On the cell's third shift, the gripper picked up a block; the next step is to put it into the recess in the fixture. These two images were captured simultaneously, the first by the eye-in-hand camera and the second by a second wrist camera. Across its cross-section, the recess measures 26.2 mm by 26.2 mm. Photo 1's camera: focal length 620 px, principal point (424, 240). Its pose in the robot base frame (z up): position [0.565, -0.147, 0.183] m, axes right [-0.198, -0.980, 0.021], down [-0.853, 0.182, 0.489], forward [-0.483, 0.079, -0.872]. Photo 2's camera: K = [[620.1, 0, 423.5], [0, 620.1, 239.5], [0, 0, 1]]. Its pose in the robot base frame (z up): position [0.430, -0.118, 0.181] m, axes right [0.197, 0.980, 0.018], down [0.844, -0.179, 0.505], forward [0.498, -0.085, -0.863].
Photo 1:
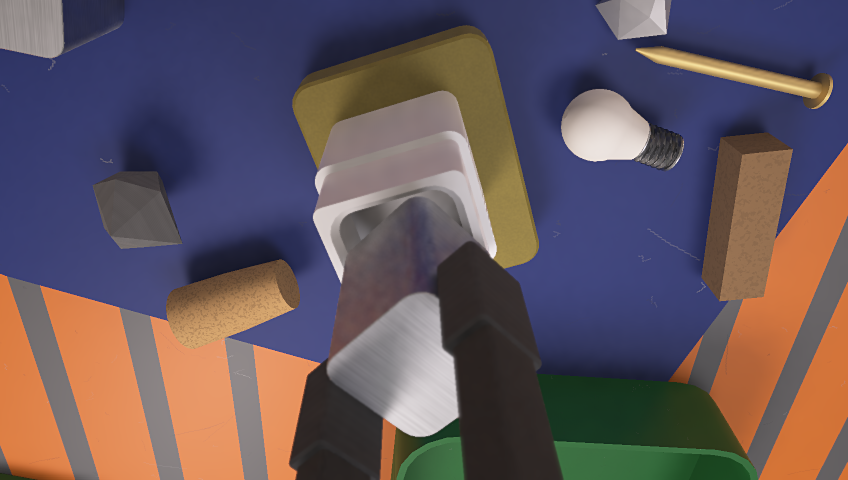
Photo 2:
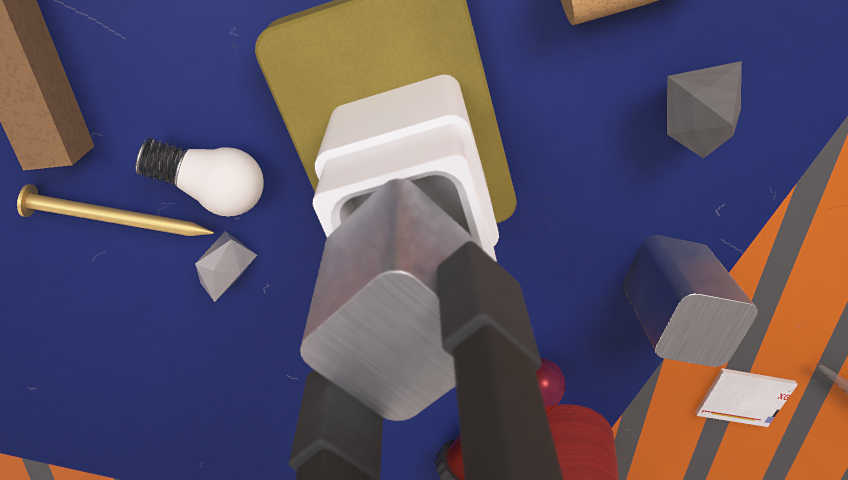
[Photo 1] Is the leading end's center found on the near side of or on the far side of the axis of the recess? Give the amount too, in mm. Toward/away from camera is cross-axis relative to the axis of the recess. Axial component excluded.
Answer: 0.3 mm to the far side

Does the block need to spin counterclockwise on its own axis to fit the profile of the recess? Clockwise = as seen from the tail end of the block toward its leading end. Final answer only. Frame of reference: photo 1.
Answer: No

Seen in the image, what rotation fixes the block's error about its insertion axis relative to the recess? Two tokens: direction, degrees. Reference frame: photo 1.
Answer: clockwise 28

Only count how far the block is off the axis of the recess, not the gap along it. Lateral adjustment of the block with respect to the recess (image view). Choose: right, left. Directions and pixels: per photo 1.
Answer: Left

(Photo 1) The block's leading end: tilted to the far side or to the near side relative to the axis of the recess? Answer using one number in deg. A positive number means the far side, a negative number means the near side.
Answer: -1
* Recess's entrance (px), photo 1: (408, 255)
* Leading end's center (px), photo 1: (418, 261)
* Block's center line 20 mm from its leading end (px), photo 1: (419, 317)
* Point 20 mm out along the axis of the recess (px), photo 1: (408, 308)
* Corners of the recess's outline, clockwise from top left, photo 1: (331, 221), (449, 187), (480, 288), (372, 316)
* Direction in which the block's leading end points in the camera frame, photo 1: [-0.02, -0.50, 0.87]
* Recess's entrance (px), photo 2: (409, 241)
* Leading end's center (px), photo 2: (399, 245)
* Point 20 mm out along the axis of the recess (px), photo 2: (409, 295)
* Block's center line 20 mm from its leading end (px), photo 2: (398, 300)
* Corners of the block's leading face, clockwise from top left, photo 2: (316, 246), (398, 169), (482, 245), (400, 312)
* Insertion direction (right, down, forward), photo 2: [-0.02, -0.51, 0.86]
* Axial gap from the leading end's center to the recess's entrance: 2.2 mm
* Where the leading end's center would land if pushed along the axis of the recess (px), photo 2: (399, 240)
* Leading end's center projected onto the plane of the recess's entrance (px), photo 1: (418, 256)
